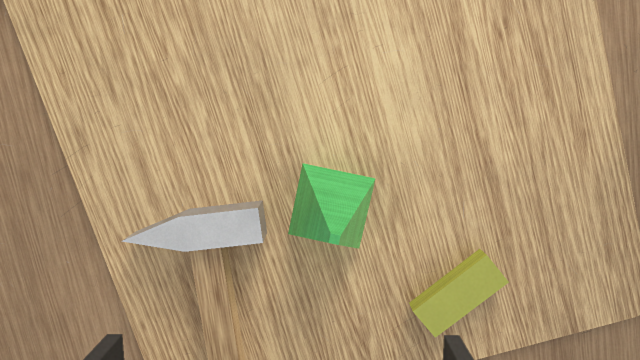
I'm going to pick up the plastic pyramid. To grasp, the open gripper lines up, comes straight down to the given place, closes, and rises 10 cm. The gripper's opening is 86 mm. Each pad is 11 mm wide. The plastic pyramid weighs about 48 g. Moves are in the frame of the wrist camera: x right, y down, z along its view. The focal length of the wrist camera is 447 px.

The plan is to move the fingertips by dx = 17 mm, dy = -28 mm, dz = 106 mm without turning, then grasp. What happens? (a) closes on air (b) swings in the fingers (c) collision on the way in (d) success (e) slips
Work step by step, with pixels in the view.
Open fingertips: (248, 215) and (417, 215)
Their height above the table: 49 mm
Way in: clear.
The fingers overlap it by 20 mm from their tips.
Width at the pads: 16 mm
Once gripped, the pads press on it about 20° from head-on.
Weight: about 48 g
Center of mass: (332, 213), 5 mm horizontally from the middle of where it's gripped
The pads can hold that.
Answer: d
